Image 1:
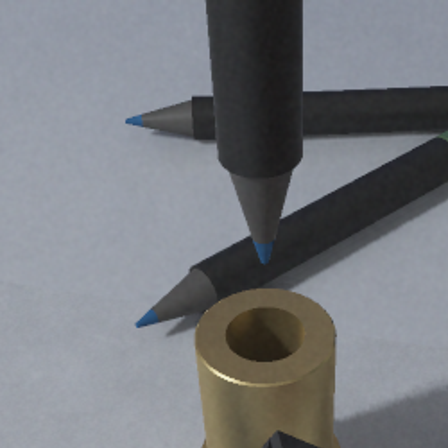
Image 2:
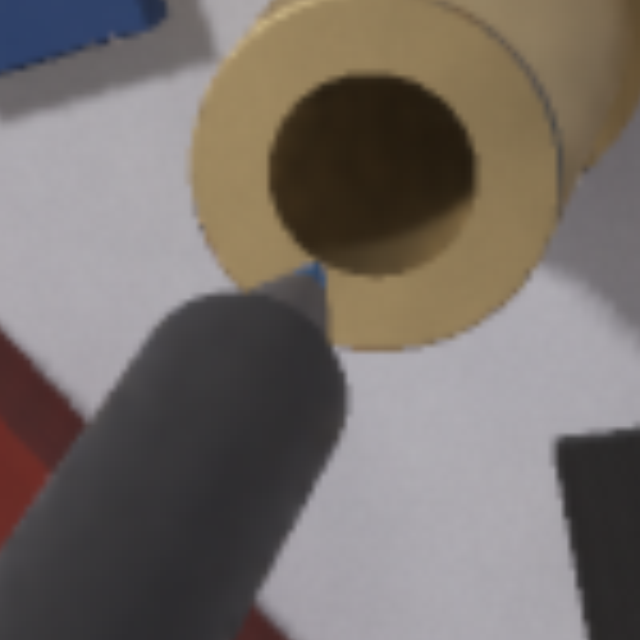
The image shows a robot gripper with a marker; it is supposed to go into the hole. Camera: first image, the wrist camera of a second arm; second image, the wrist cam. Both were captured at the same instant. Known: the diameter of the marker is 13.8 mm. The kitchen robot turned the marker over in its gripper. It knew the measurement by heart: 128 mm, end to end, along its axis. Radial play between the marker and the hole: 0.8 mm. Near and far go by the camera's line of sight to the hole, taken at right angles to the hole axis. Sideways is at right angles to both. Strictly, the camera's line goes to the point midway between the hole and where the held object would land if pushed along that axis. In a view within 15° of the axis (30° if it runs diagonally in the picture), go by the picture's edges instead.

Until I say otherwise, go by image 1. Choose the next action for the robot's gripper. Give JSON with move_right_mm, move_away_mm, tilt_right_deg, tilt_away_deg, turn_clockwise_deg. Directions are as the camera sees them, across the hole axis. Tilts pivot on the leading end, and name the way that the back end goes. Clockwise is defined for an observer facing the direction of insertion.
{"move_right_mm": -0.5, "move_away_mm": 0.6, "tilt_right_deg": 0, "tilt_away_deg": 0, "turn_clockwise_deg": 0}
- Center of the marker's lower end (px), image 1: (264, 261)
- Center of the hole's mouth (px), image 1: (265, 333)
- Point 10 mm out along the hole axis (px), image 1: (263, 294)
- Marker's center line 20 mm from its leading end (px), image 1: (260, 165)
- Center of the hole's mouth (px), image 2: (371, 176)
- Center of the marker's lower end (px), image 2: (314, 272)
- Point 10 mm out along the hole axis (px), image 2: (343, 222)
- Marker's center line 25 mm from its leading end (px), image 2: (229, 411)
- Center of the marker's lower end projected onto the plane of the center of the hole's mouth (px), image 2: (367, 185)
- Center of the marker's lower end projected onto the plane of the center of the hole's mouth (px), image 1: (267, 335)

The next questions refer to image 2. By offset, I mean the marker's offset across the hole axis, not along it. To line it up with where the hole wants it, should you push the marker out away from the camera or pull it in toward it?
Pull in

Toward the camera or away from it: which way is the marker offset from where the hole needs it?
Away
